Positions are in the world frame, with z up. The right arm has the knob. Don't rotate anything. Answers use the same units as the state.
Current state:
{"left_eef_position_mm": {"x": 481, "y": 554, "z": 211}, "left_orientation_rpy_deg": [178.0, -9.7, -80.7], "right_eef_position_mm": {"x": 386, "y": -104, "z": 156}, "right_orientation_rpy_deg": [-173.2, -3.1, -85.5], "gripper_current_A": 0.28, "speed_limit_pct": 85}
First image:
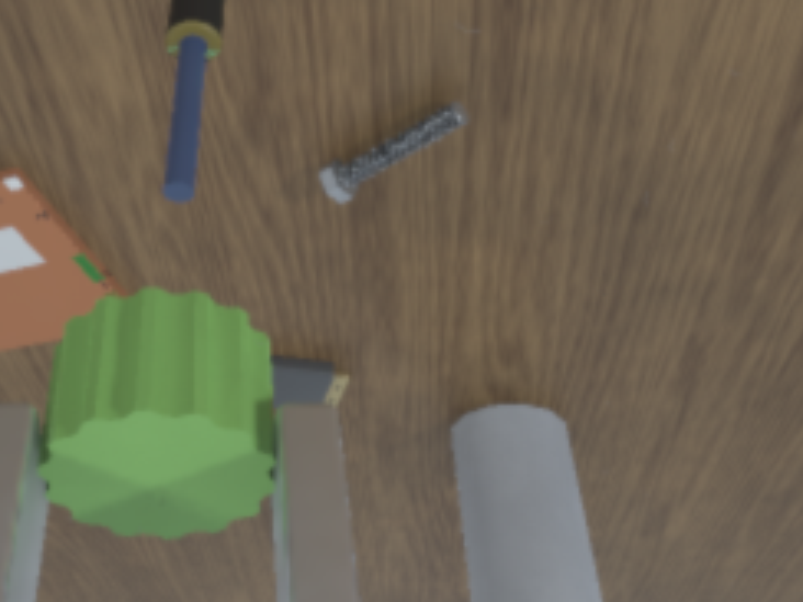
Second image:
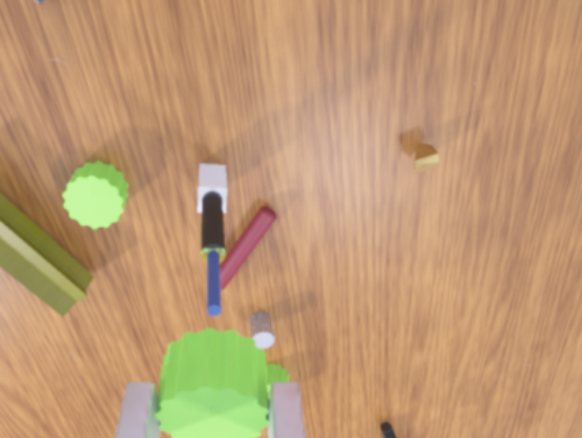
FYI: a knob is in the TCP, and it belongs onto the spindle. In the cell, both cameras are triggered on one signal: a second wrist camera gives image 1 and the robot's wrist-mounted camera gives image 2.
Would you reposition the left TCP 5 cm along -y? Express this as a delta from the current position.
{"x": 0, "y": -50, "z": 0}
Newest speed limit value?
85%
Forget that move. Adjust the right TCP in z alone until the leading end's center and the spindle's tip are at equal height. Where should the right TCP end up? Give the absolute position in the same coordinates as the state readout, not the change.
{"x": 386, "y": -104, "z": 128}
